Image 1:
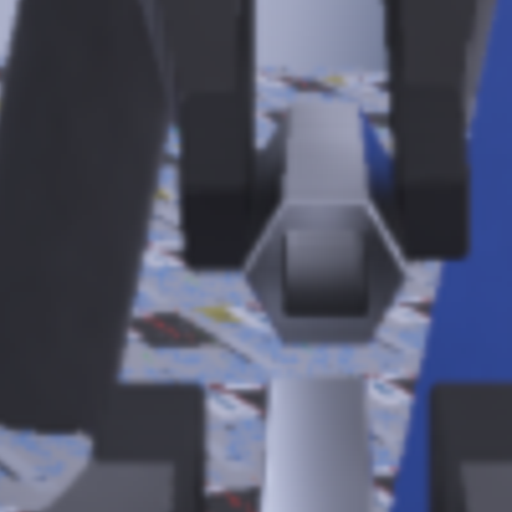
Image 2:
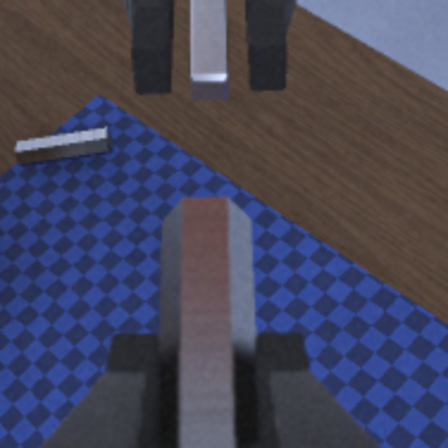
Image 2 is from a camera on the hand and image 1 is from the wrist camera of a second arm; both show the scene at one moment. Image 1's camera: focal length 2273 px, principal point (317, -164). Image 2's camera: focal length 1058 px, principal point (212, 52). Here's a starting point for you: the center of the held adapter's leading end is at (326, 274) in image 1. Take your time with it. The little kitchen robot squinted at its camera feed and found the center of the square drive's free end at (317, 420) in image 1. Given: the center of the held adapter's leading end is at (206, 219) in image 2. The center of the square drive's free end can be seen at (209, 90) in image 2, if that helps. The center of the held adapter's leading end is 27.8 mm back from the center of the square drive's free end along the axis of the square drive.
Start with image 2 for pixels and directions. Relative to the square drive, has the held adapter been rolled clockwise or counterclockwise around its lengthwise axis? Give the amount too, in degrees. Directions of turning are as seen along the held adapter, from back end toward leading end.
0°

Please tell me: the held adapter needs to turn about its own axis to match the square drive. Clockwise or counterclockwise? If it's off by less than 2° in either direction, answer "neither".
neither

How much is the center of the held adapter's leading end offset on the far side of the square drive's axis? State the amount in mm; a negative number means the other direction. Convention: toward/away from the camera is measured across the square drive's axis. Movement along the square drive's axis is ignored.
-3

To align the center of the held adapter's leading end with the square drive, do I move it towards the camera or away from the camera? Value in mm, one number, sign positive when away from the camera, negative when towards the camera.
+3

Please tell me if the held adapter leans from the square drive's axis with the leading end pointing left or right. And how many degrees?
0°
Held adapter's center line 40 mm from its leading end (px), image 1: (324, 170)
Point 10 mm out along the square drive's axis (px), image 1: (317, 375)
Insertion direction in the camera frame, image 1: [0.00, 0.05, -1.00]
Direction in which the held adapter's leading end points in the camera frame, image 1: [0.00, 0.05, -1.00]
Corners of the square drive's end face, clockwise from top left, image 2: (193, 80), (225, 79), (226, 100), (194, 101)
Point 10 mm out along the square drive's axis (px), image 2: (210, 136)
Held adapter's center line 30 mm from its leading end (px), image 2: (208, 415)
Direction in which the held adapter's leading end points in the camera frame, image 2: [-0.01, -0.71, 0.70]
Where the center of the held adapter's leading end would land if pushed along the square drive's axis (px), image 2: (205, 80)
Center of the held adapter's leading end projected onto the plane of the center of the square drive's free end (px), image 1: (327, 381)
